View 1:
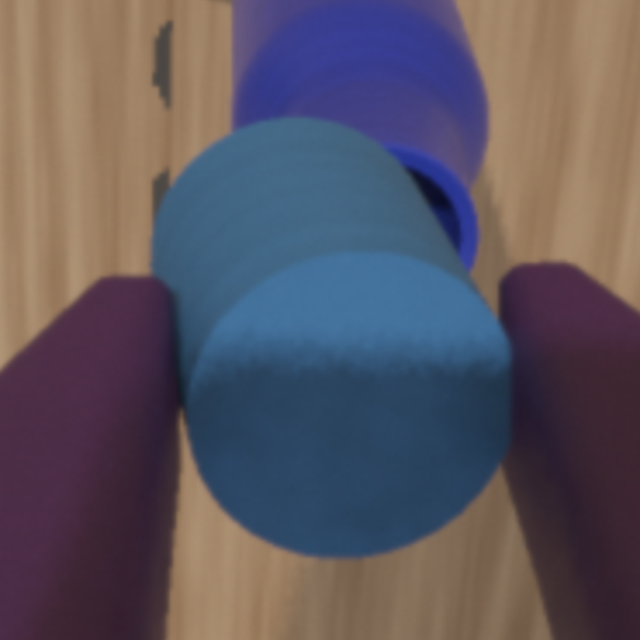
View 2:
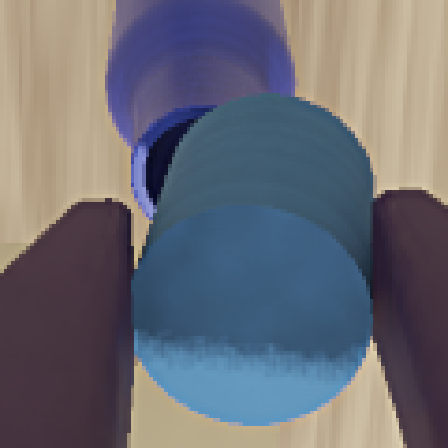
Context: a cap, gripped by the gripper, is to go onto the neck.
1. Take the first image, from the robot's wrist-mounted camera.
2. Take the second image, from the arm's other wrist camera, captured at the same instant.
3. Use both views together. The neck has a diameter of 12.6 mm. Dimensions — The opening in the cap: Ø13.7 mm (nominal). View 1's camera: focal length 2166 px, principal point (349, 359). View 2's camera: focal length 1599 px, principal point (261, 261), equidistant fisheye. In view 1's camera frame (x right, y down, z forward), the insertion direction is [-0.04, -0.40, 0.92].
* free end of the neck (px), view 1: (379, 239)
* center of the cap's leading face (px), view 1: (290, 252)
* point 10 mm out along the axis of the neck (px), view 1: (389, 299)
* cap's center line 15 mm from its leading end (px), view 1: (328, 345)
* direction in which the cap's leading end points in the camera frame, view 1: [-0.16, -0.39, 0.91]
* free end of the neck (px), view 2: (203, 174)
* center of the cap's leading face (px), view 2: (271, 190)
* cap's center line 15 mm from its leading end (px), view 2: (258, 266)
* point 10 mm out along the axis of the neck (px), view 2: (204, 220)
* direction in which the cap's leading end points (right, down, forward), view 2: [0.07, -0.42, 0.90]
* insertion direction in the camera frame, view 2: [-0.05, -0.42, 0.91]
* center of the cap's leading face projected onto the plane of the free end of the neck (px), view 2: (270, 177)
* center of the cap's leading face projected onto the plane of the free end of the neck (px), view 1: (289, 235)

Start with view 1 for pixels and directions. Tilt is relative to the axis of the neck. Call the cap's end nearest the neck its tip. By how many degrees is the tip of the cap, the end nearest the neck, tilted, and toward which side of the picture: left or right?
7° to the left

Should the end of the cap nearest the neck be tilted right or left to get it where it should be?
right

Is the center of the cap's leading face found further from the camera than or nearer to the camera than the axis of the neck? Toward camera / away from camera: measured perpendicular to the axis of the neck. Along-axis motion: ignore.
nearer

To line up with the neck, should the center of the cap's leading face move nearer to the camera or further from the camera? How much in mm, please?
0.9 mm further

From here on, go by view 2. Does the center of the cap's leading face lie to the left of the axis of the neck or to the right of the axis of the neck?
right

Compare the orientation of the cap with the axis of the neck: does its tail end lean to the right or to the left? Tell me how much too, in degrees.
7° left

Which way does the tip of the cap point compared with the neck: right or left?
Right
